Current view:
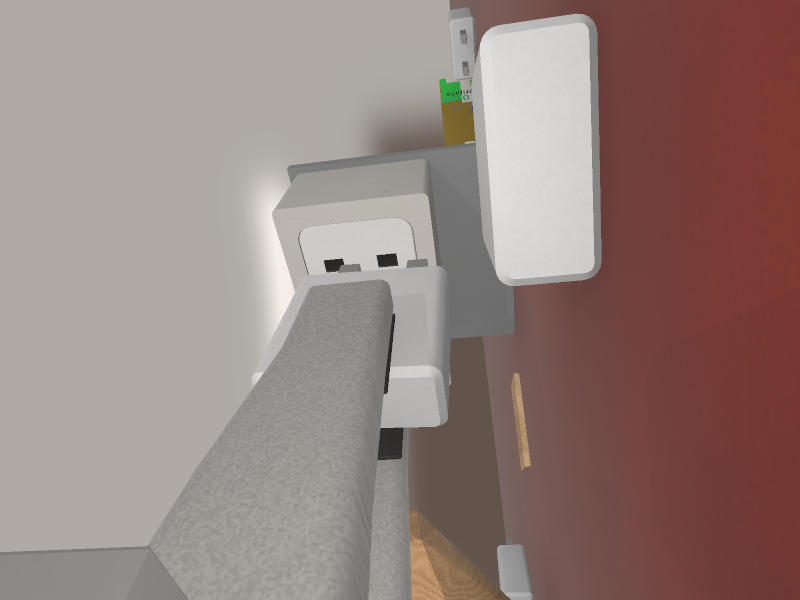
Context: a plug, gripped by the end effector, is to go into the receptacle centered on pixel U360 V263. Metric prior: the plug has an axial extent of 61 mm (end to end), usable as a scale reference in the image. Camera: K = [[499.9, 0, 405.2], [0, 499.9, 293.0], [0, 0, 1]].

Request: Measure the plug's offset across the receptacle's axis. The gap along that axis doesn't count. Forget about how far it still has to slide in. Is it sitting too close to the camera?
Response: Yes
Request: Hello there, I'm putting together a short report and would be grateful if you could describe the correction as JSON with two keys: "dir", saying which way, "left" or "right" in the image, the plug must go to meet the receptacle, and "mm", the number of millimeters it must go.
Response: {"dir": "left", "mm": 8.7}
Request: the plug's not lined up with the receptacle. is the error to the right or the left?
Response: to the right
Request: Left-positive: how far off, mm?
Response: -8.7 mm
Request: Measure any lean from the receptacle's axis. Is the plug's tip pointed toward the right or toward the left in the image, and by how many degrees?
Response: Toward the right, 3°
